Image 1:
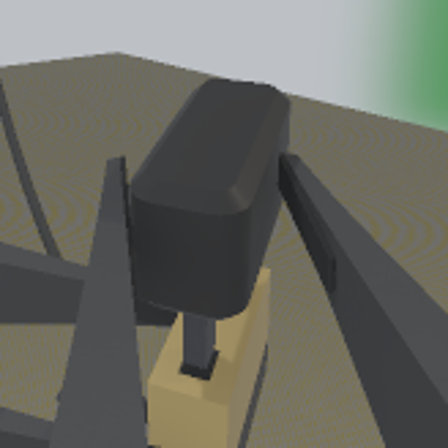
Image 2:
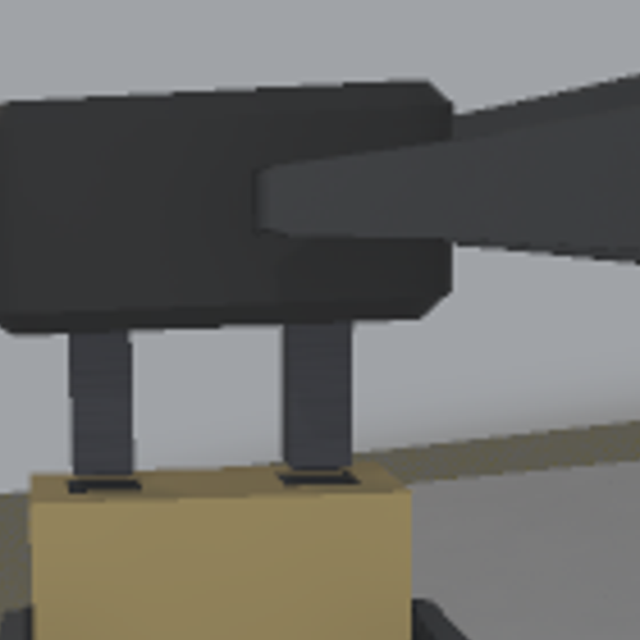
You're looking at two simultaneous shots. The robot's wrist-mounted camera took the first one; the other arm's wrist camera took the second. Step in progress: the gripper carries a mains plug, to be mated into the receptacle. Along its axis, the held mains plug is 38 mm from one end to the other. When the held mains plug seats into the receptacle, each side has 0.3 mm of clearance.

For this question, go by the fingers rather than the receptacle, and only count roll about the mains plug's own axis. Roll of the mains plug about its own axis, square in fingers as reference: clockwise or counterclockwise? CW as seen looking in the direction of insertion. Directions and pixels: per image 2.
Clockwise
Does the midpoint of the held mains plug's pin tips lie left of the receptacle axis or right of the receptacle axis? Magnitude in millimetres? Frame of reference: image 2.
0.1 mm left
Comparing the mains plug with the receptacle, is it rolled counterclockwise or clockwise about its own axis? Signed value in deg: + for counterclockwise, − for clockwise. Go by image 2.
0.0
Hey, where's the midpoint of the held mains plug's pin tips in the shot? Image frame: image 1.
[215, 314]
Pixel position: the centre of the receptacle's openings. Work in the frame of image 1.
[214, 320]
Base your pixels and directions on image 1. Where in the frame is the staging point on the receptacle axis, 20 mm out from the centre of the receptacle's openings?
[216, 226]
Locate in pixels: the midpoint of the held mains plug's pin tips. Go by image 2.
[209, 470]
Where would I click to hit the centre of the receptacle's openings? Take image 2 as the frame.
[209, 482]
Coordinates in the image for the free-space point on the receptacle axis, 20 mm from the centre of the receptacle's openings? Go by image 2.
[207, 290]
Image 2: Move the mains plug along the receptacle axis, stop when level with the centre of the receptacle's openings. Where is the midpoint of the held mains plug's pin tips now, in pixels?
[209, 482]
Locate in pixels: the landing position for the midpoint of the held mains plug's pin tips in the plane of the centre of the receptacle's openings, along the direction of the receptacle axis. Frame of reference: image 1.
[215, 320]
